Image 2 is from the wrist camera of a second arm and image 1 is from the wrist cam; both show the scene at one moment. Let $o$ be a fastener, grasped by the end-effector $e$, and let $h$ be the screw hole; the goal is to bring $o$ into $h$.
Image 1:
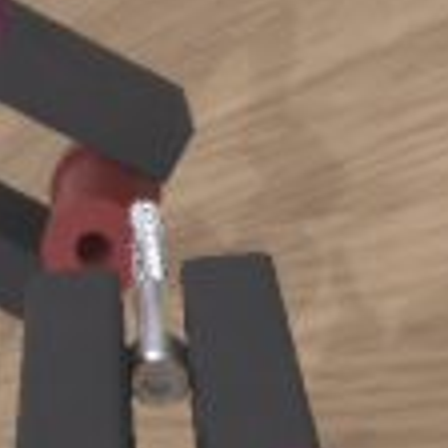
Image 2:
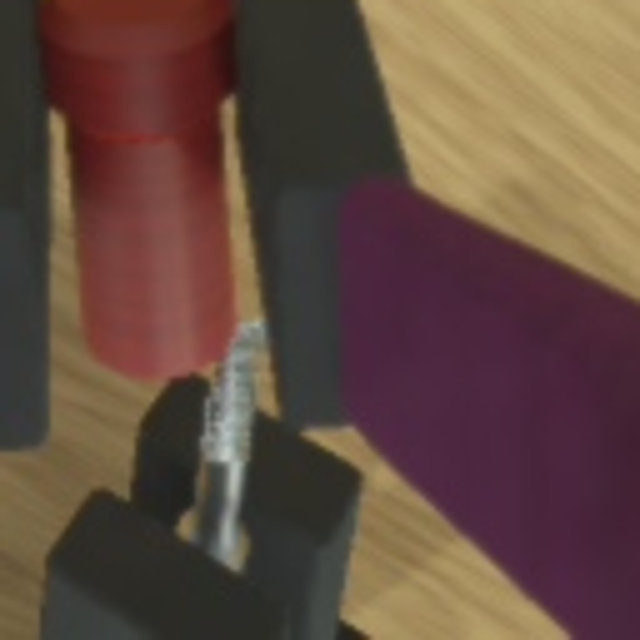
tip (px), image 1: (145, 215)
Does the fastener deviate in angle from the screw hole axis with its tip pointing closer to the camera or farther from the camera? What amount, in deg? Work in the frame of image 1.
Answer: closer, 12°
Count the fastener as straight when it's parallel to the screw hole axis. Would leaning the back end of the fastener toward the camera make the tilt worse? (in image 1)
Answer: No
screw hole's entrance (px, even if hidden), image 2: (159, 322)
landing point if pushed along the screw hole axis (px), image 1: (145, 211)
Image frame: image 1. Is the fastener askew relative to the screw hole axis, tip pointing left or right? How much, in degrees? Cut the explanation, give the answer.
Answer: left, 6°
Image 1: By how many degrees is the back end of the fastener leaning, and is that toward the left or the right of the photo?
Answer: 6°, toward the right.
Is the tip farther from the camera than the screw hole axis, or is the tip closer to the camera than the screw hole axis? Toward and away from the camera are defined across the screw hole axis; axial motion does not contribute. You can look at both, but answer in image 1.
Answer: closer
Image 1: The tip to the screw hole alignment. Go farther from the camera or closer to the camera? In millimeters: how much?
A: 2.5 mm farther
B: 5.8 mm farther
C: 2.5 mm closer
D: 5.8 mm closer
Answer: B
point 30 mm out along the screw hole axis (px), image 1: (70, 357)
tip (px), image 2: (246, 303)
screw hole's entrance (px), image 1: (93, 250)
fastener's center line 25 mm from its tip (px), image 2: (214, 522)
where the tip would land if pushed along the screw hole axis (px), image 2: (245, 288)
